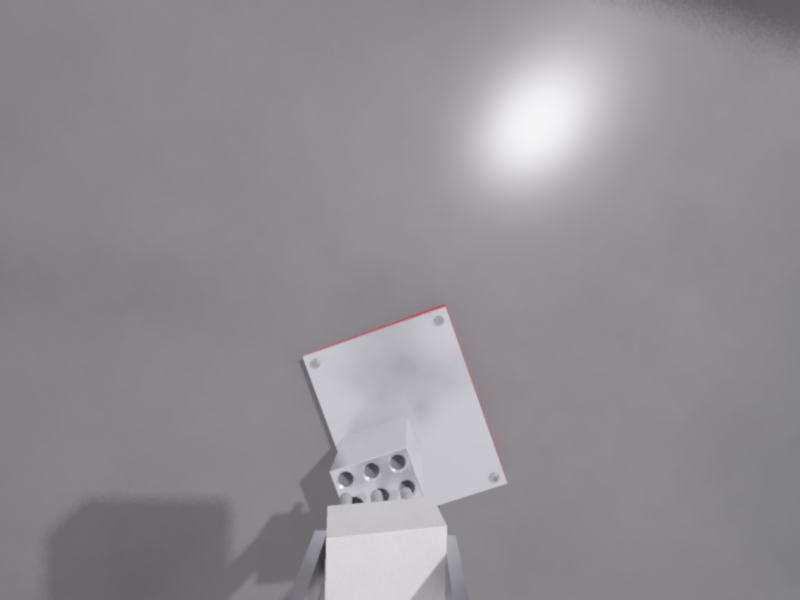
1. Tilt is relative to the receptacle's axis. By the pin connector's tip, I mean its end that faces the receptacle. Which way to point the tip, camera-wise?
Toward the camera.

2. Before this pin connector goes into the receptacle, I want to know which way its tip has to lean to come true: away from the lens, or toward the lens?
Toward the lens

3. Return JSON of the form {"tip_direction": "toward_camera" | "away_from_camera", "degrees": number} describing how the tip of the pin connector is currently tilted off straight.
{"tip_direction": "away_from_camera", "degrees": 6.7}

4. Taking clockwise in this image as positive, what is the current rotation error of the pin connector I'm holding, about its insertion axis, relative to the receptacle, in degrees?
+21.0°

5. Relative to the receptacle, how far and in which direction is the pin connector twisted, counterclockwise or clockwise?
It's twisted 21.0° clockwise.

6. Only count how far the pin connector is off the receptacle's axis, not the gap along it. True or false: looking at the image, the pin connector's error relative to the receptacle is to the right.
True

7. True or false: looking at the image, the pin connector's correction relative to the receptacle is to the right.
False

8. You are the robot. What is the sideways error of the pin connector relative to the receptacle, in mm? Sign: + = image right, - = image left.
+1.6 mm

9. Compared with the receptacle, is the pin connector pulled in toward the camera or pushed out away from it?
Pushed out

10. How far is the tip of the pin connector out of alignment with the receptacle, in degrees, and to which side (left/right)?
11.6 degrees, left

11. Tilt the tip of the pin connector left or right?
Right

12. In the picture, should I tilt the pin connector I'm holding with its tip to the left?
No
